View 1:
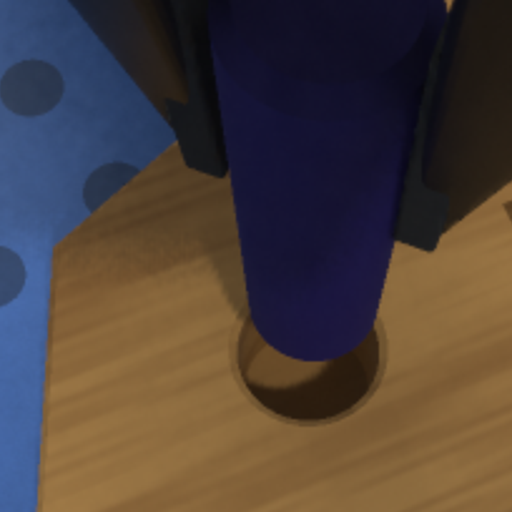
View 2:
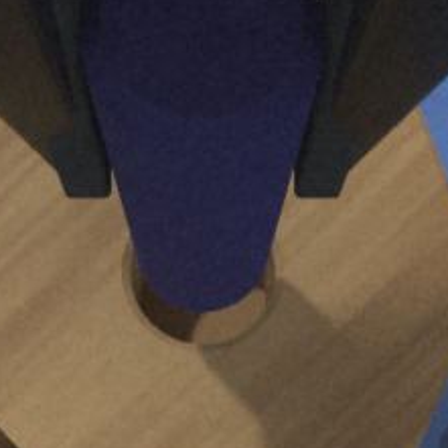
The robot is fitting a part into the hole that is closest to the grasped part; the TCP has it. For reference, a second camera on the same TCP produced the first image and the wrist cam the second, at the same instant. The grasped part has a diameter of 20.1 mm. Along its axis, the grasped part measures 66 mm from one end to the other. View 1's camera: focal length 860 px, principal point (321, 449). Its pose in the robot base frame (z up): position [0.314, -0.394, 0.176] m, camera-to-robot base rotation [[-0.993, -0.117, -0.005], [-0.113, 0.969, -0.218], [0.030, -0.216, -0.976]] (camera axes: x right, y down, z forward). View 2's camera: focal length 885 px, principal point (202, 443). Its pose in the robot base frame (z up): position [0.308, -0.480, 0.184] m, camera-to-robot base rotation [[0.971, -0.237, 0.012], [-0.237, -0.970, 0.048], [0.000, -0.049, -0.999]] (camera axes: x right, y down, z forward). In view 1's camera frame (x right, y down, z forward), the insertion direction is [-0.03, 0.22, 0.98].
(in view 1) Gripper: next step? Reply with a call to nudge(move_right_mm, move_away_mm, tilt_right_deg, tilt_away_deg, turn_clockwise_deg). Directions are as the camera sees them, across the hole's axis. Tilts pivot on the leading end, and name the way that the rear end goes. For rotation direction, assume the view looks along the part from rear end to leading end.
nudge(-0.4, -1.2, 0, 0, 0)
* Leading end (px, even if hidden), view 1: (313, 304)
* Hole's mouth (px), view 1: (308, 348)
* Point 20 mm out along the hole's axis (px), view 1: (310, 306)
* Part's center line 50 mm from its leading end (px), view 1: (322, 116)
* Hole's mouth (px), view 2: (202, 270)
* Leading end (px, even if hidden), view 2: (202, 249)
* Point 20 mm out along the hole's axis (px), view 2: (202, 237)
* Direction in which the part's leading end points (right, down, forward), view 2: [0.00, 0.05, 1.00]
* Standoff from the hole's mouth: 17.8 mm
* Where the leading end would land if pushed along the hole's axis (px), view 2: (202, 277)
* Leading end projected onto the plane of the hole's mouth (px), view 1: (311, 342)
